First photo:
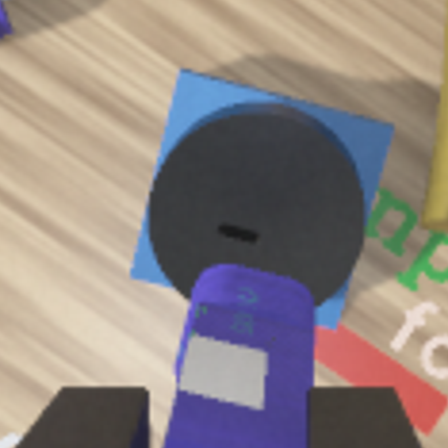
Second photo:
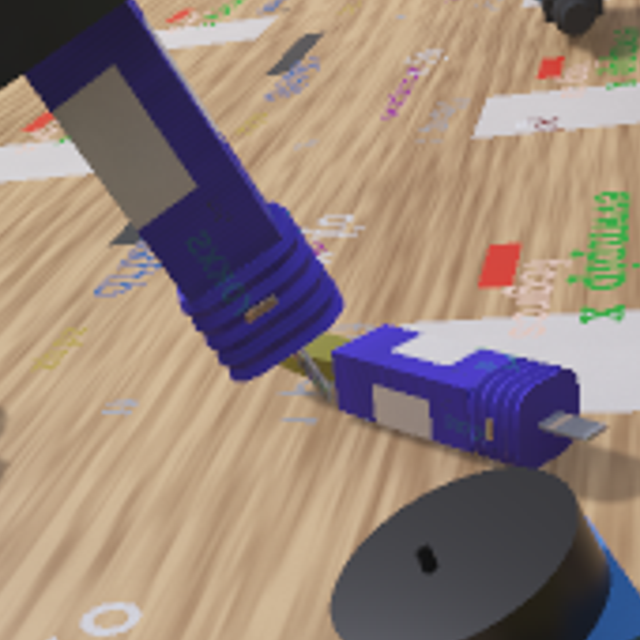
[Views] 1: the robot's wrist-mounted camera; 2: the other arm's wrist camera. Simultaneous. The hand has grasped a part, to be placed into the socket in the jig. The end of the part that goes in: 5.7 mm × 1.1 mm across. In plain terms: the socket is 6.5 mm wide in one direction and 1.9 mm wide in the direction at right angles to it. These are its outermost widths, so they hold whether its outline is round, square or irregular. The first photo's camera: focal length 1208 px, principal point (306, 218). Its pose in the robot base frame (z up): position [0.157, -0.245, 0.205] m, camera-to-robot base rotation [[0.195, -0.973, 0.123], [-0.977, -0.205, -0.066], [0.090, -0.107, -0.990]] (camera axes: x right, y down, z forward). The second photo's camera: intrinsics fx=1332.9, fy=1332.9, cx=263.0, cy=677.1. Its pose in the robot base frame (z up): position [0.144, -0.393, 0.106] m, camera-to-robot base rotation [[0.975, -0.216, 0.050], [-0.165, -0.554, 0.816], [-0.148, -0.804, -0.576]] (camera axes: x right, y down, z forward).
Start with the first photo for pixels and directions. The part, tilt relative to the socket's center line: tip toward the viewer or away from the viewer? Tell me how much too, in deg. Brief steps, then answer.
Tip at (251, 296)
30 mm back along its center line: (239, 398)
If it were straight, that would be at (238, 383)
The difference has a component of 14.4 px away from the viewer
At about 8.42 px/mm, that's 14.4 / 8.42 = 1.7 mm
Its back end leans asin(1.7 / 30) = 3° that way, so its tip points toward the viewer
Answer: Toward, 3 degrees
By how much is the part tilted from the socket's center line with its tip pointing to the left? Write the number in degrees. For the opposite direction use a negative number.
1
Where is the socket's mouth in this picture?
(238, 234)
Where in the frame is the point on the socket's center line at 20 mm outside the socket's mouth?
(230, 272)
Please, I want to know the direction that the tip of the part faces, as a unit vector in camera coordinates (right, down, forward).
[0.00, -0.31, 0.95]
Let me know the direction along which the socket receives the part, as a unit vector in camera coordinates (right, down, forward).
[0.01, -0.26, 0.97]
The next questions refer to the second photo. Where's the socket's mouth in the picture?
(426, 559)
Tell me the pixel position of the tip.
(326, 392)
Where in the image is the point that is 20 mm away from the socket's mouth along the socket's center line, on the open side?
(354, 439)
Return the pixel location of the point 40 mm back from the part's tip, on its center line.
(115, 86)
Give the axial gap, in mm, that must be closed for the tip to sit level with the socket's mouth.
28.8 mm
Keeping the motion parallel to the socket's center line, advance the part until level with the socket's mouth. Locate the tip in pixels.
(434, 572)
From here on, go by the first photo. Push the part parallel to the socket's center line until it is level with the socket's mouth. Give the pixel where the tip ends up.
(261, 238)
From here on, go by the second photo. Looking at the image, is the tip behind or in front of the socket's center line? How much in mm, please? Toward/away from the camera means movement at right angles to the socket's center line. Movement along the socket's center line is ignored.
In front, 3.6 mm
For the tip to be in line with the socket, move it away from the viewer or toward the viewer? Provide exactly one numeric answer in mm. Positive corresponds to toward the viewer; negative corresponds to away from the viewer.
-3.6
